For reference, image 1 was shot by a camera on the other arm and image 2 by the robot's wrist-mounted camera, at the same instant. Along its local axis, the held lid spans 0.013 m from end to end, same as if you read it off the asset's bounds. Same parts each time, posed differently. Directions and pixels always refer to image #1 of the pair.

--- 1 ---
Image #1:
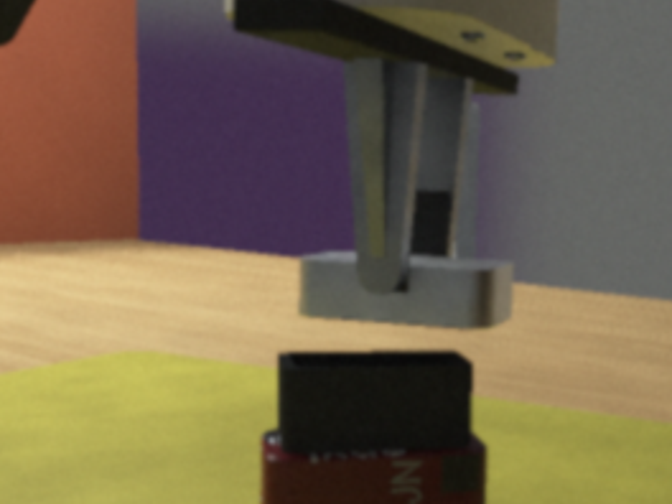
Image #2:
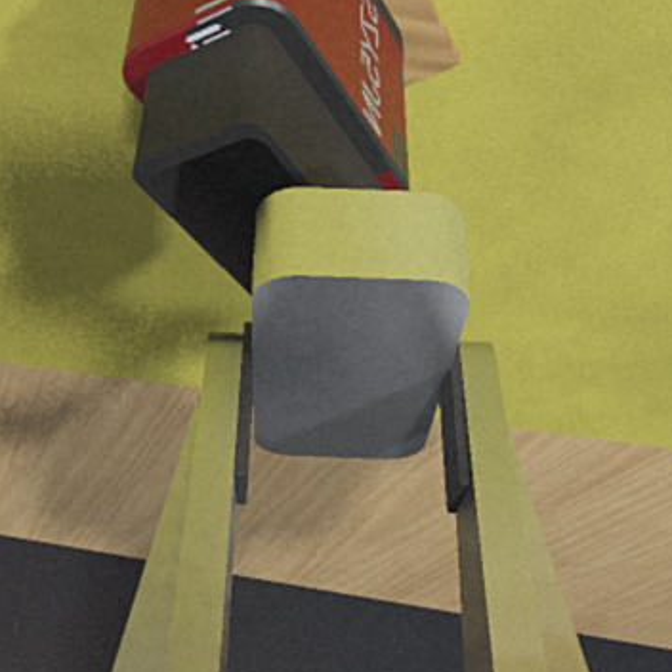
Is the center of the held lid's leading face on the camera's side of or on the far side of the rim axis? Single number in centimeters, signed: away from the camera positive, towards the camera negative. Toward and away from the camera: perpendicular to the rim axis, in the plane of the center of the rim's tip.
0.9

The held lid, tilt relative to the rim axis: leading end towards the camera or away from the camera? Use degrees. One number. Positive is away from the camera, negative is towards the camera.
0.0

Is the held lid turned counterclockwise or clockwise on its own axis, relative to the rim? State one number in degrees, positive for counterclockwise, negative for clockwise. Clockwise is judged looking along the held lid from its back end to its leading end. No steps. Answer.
-30.8

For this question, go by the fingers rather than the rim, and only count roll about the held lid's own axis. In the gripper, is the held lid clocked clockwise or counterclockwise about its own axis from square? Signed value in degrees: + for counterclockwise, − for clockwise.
0.0

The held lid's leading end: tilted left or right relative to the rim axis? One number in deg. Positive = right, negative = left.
0.0

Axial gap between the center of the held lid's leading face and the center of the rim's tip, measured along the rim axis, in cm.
0.8 cm

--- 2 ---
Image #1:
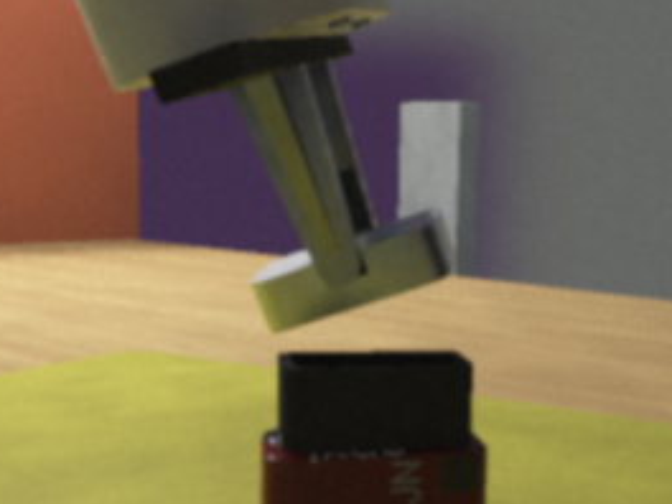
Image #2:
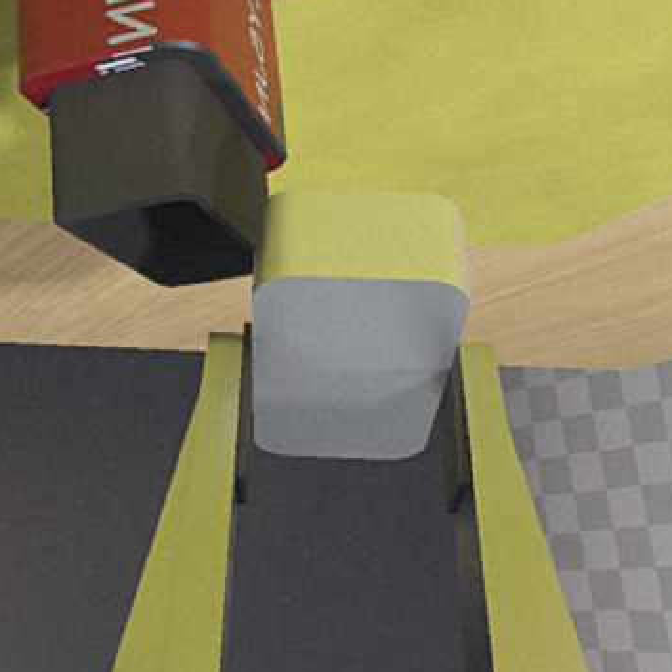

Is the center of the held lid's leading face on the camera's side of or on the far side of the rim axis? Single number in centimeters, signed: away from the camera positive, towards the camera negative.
2.4

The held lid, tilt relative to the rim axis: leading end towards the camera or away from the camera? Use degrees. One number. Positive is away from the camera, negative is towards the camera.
5.2

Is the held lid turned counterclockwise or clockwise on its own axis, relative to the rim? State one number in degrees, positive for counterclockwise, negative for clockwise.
-16.9

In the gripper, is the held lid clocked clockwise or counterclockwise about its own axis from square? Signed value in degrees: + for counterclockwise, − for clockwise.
0.0

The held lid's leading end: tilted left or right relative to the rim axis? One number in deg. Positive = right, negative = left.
21.1

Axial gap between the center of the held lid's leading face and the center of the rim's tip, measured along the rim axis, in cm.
1.1 cm

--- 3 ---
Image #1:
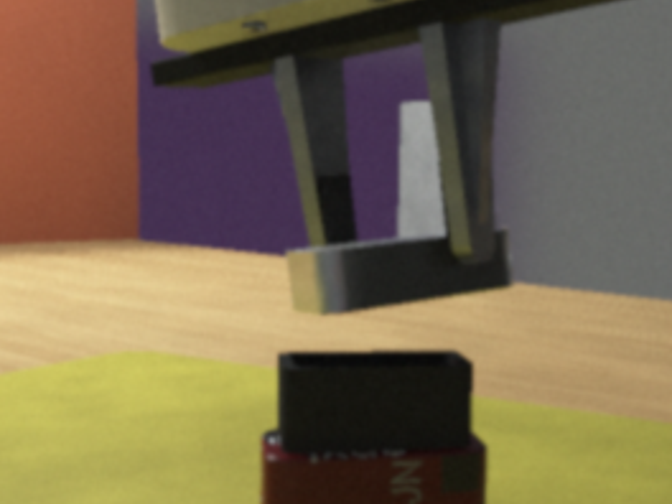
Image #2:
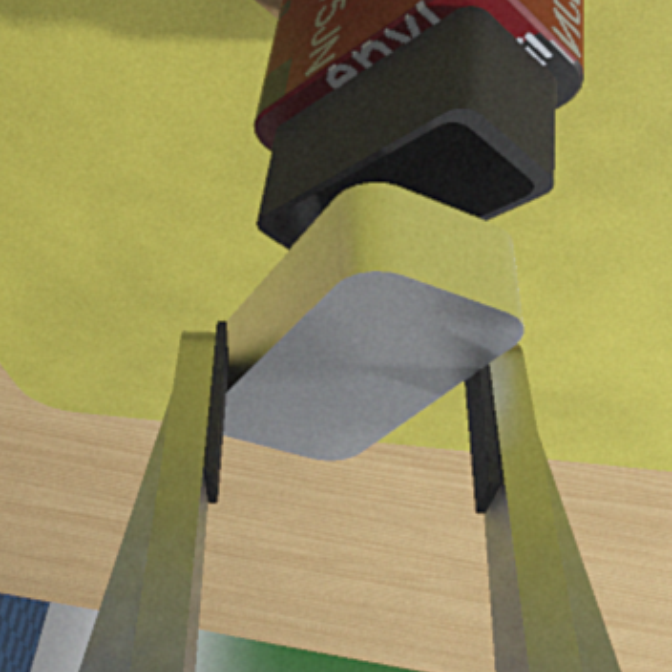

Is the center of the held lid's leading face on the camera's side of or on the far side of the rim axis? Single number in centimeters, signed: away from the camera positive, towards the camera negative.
0.1

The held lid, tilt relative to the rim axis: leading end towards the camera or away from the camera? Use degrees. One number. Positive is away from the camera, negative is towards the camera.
-2.2

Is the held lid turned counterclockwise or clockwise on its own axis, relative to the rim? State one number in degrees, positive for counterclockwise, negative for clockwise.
14.5

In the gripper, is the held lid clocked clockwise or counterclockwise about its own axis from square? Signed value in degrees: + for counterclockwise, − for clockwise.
-26.7

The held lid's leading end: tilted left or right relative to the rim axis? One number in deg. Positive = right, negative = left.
7.4

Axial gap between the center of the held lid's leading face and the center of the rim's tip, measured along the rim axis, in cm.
1.3 cm
